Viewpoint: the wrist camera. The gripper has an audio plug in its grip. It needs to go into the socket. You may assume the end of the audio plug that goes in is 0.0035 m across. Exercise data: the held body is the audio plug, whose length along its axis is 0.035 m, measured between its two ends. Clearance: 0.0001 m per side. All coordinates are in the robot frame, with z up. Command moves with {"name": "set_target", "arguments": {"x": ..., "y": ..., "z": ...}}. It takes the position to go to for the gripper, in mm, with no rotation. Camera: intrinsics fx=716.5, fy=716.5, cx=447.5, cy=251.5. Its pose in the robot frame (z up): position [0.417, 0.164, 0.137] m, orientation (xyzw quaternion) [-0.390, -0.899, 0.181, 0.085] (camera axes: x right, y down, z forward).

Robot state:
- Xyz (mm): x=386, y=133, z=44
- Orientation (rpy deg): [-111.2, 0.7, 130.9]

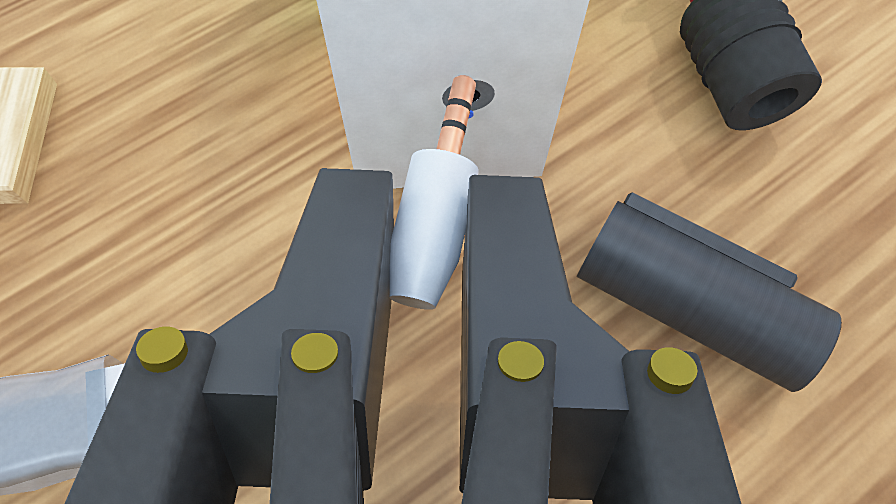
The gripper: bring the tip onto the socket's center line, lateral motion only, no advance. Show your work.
Now at x=386, y=133, z=44
Move by x=-1, y=1, z=-7
x: 386 - 1 = 385
y: 133 + 1 = 134
z: 44 - 7 = 37
Final answer: {"name": "set_target", "arguments": {"x": 385, "y": 134, "z": 37}}

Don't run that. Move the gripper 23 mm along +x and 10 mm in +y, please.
{"name": "set_target", "arguments": {"x": 409, "y": 143, "z": 44}}
